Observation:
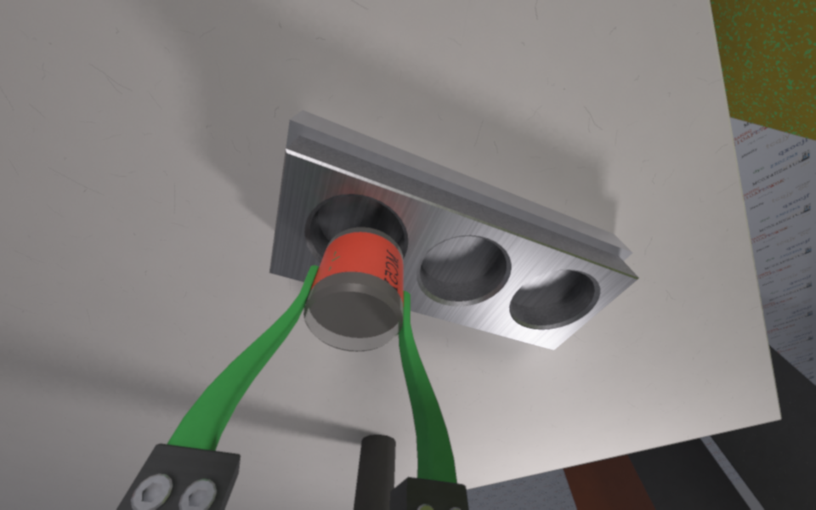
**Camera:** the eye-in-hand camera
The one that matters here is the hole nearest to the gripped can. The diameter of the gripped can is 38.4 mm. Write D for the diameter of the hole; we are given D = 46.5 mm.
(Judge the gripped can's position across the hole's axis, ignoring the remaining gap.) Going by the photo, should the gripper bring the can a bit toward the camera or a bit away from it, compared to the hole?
A bit toward the camera, 8 mm.
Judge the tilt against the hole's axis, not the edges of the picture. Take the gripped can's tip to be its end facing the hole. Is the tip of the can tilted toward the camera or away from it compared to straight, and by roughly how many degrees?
Away from the camera, 2°
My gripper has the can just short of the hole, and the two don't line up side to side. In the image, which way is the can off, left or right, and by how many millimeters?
Right, 6 mm
